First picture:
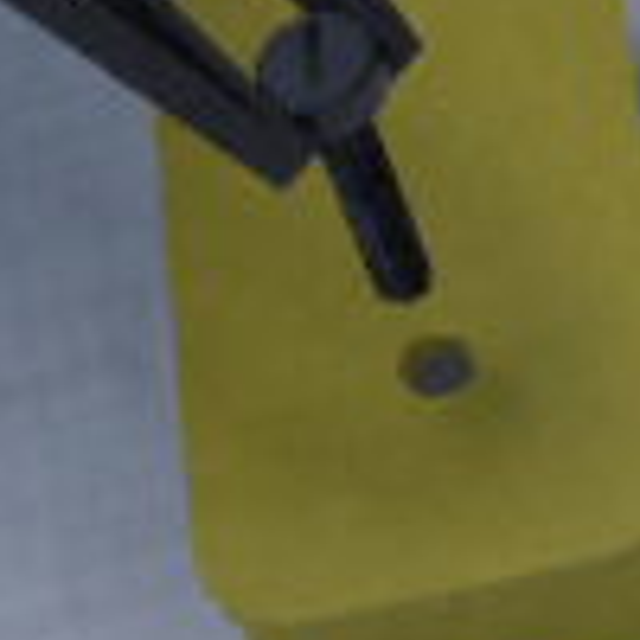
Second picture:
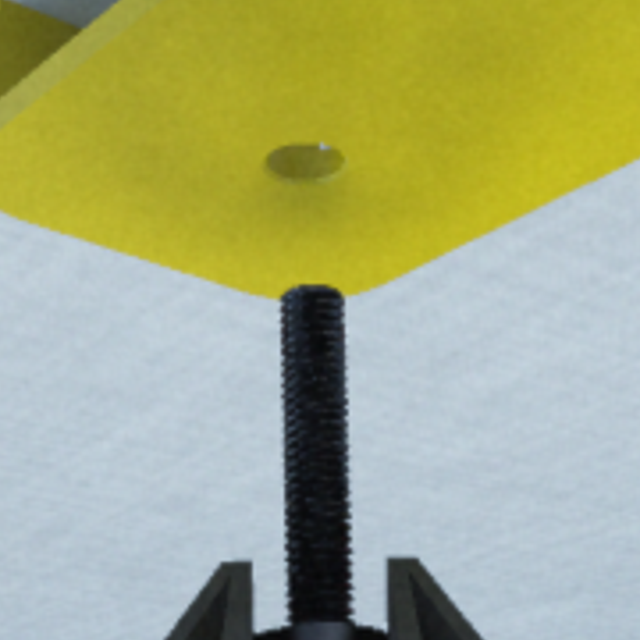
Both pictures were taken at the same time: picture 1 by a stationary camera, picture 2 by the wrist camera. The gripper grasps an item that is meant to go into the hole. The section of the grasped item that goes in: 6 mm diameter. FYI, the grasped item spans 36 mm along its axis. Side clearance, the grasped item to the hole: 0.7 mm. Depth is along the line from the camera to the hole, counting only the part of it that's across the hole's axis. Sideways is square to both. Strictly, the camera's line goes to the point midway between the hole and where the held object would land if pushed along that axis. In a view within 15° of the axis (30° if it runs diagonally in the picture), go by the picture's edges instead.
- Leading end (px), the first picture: (404,281)
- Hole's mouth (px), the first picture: (437,363)
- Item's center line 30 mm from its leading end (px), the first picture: (330,98)
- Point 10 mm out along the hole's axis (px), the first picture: (414,308)
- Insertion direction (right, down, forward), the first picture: [0.11, 0.54, 0.83]
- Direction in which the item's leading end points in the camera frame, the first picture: [0.11, 0.55, 0.83]
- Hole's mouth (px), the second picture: (305,164)
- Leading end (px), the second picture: (312,296)
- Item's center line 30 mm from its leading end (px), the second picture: (320,623)
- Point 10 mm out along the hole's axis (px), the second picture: (307,260)
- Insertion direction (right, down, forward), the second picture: [-0.02, -0.91, 0.41]
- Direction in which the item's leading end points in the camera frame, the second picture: [-0.02, -0.91, 0.41]
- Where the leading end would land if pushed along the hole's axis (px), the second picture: (309,162)
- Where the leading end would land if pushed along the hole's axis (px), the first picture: (436,358)
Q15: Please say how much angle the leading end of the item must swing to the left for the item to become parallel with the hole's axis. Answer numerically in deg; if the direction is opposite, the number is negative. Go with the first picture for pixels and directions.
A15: 0
